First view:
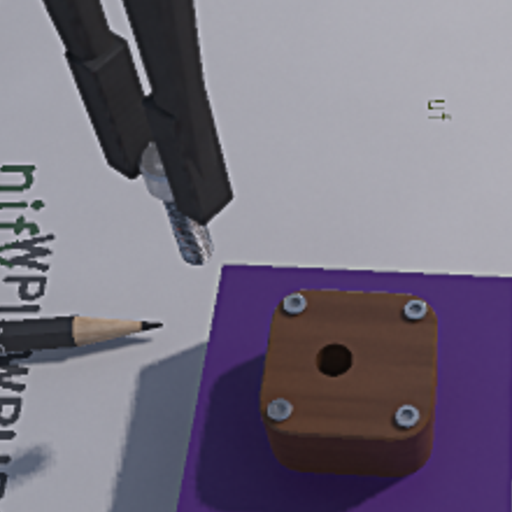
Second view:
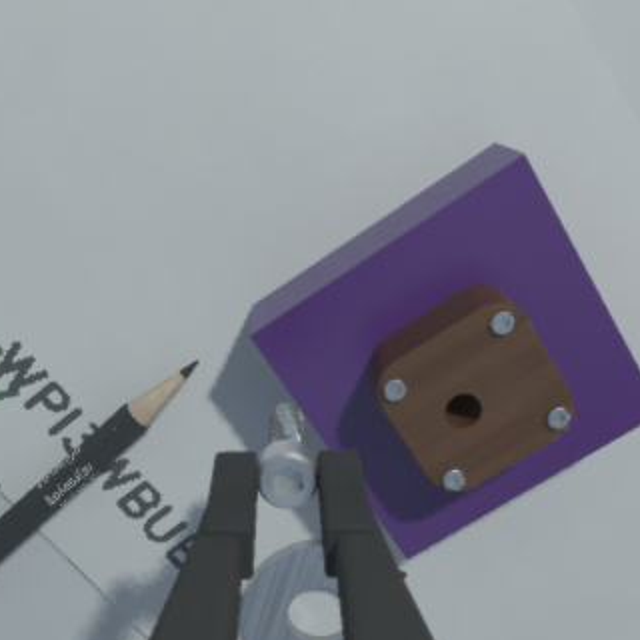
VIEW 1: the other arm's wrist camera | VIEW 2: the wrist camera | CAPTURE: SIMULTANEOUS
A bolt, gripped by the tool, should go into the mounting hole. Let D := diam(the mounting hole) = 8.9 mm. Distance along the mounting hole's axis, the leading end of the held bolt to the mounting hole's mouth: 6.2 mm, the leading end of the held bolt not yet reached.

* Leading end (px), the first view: [198, 252]
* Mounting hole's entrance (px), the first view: [334, 360]
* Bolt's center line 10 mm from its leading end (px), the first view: [190, 229]
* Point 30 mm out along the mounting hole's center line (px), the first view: [322, 292]
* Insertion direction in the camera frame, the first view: [0.01, 0.52, 0.85]
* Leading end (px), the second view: [286, 418]
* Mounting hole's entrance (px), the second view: [463, 411]
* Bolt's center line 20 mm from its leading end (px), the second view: [287, 451]
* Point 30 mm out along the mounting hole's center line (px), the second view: [488, 459]
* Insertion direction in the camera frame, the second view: [-0.02, -0.41, 0.91]
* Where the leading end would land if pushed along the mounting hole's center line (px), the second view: [286, 409]
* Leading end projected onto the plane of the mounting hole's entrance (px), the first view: [202, 267]
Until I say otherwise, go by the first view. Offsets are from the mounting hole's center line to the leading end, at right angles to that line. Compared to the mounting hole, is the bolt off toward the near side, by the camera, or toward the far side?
Toward the far side, 35 mm.
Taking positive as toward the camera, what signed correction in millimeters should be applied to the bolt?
+35 mm
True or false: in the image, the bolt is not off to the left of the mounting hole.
False
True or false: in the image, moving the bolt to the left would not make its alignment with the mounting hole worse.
False
